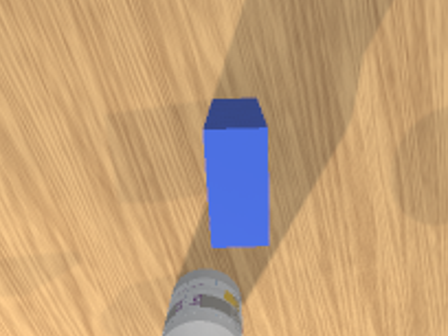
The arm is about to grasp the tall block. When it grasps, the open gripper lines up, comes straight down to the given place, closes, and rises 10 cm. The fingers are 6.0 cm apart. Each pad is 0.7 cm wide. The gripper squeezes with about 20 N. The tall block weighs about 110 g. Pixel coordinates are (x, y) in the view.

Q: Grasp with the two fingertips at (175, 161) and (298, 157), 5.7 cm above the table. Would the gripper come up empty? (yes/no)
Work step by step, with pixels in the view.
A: Way in: clear.
The fingers overlap it by 4.8 cm from their tips.
Width at the pads: 2.4 cm
Once gripped, the pads press on it head-on.
Weight: about 110 g
Center of mass: (237, 163), 0.3 cm horizontally from the middle of where it's gripped
The pads can hold that.
Answer: no
